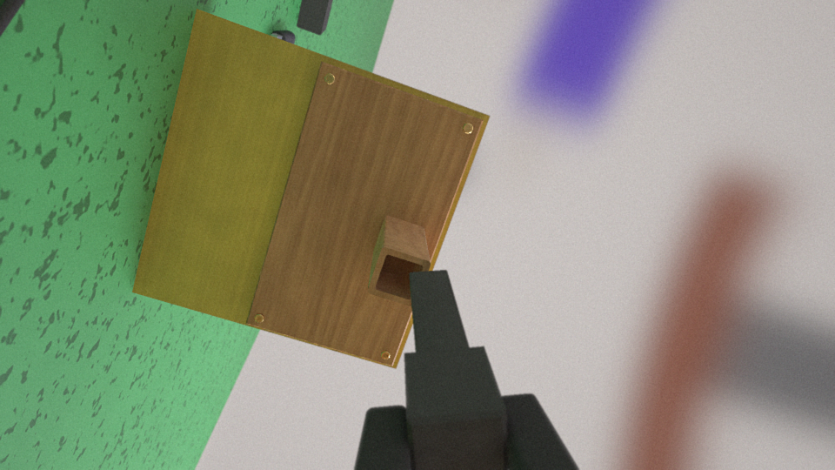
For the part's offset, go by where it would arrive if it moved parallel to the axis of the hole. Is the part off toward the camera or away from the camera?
away from the camera
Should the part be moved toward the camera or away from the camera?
toward the camera
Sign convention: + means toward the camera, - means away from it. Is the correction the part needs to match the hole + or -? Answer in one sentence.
The correction is +.
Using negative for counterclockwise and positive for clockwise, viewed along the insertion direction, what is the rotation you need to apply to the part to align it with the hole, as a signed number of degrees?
+23.2°
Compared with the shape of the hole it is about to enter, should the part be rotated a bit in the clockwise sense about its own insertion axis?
Yes
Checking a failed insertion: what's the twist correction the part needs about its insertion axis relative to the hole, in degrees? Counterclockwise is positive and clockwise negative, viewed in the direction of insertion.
-23.2°
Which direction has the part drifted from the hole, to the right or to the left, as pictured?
It has drifted to the right.
